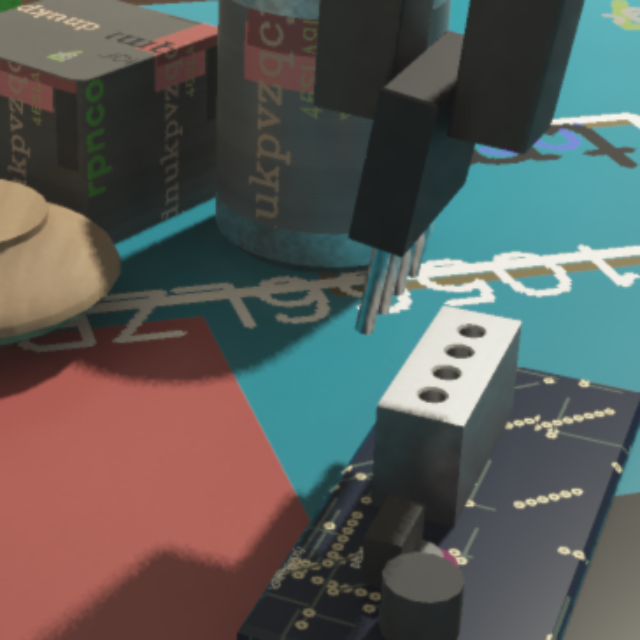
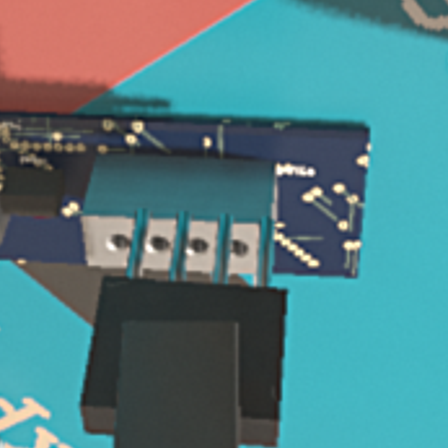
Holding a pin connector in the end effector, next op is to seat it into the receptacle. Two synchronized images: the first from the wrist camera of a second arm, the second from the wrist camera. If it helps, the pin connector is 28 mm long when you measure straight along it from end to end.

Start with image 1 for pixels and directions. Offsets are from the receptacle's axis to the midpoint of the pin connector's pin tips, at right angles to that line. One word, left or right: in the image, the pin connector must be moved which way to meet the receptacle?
right
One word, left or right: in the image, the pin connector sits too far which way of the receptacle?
left
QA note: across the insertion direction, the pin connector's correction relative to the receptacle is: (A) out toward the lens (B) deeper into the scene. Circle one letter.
A
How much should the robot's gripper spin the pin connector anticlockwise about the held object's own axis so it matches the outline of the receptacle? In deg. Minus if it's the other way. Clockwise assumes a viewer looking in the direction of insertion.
2
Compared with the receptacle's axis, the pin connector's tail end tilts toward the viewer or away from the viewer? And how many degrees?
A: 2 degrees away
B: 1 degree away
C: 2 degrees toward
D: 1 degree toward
C
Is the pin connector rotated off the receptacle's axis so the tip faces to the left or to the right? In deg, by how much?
Left, 8 degrees
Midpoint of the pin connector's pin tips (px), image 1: (387, 300)
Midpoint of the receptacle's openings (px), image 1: (452, 361)
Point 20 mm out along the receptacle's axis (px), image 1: (467, 191)
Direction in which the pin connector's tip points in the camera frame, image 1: [-0.14, 0.87, 0.48]
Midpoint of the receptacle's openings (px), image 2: (177, 246)
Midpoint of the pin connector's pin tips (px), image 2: (205, 217)
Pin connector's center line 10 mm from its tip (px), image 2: (196, 285)
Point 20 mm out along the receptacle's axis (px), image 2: (157, 368)
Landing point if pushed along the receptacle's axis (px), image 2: (207, 197)
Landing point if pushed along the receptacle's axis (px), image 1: (386, 328)
